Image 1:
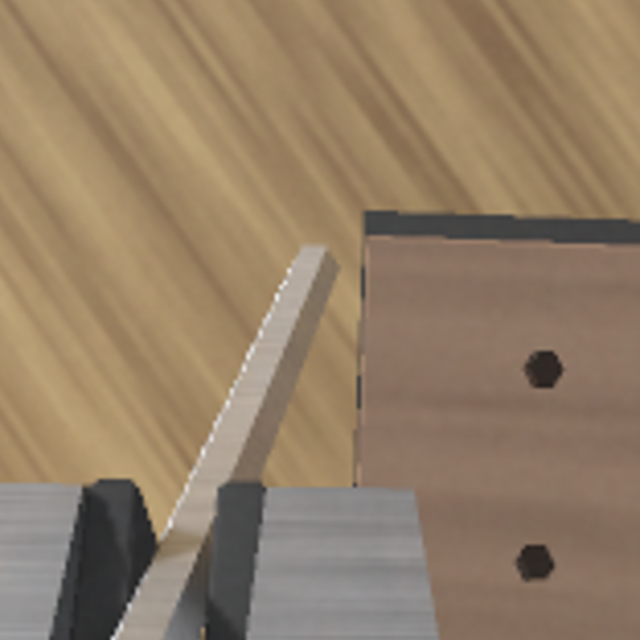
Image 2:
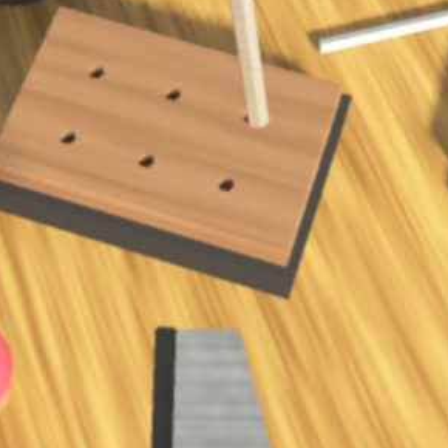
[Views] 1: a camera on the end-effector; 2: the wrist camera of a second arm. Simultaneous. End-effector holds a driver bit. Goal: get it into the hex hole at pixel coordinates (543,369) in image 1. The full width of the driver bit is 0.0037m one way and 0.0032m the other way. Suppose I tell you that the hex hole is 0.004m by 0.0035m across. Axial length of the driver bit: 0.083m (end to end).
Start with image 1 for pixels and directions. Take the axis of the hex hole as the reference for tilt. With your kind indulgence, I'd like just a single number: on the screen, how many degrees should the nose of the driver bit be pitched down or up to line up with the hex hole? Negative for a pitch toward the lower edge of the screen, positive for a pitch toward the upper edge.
-13.9°
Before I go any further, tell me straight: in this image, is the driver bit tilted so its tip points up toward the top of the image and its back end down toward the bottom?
Yes
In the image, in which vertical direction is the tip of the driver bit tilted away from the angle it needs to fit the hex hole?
Up
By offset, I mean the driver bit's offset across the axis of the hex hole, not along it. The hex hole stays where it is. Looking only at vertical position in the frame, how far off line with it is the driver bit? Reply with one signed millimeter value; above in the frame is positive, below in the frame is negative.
+8.7 mm
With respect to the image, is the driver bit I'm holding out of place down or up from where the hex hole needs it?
up
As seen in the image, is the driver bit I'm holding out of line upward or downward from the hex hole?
upward
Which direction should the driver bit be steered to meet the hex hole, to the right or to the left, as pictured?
It should be steered to the right.
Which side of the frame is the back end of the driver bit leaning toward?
Right
